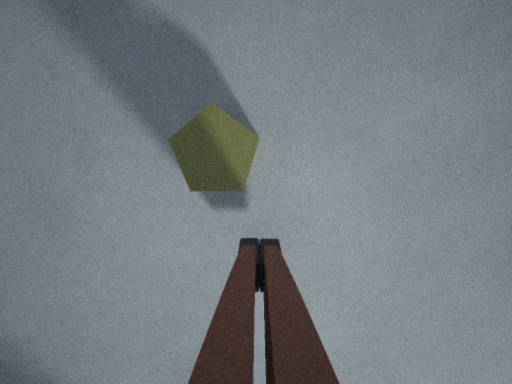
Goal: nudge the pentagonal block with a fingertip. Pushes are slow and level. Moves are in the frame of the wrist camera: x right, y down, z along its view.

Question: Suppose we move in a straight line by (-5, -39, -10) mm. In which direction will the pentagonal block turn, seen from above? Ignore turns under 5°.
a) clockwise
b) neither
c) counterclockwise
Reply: c

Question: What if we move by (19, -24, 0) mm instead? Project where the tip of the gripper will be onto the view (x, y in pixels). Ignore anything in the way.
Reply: (297, 202)

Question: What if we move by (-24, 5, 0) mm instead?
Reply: (210, 261)

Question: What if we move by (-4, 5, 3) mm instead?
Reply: (250, 258)
